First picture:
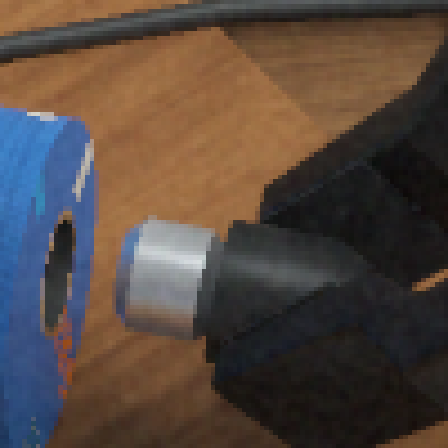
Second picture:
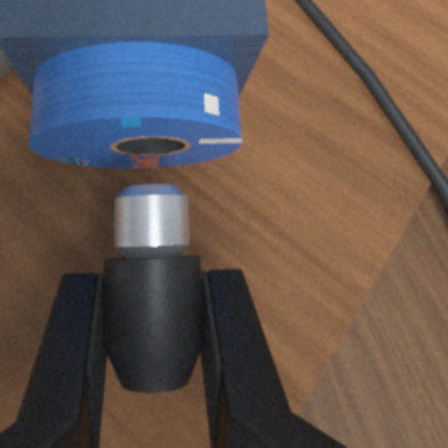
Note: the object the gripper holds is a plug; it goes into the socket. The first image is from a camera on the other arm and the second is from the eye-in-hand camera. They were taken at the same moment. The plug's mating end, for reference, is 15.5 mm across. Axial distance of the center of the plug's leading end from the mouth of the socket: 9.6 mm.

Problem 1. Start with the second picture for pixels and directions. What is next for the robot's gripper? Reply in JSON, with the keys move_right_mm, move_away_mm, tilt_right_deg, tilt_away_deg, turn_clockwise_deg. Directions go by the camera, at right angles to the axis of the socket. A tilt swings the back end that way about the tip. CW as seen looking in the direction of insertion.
{"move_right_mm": 0.0, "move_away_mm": 3.5, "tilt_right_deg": -1, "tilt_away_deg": -4, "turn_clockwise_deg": 0}
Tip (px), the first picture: x=122, y=270
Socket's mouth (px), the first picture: x=58, y=274
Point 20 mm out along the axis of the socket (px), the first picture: x=195, y=299
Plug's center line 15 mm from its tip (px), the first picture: x=227, y=292
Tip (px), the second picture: x=150, y=187
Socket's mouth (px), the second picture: x=150, y=146
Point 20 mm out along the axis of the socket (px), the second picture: x=151, y=240
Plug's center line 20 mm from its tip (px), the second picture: x=152, y=289
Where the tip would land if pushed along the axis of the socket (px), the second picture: x=150, y=142
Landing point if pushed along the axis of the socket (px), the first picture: x=56, y=258

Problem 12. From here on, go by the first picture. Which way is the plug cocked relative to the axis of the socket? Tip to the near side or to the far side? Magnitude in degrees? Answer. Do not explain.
3° to the near side

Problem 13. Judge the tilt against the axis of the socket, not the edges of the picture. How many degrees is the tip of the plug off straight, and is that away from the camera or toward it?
3°, toward the camera

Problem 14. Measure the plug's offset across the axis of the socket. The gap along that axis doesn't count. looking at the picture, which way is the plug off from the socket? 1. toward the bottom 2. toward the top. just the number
2

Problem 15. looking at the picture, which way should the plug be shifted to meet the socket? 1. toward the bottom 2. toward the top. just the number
1
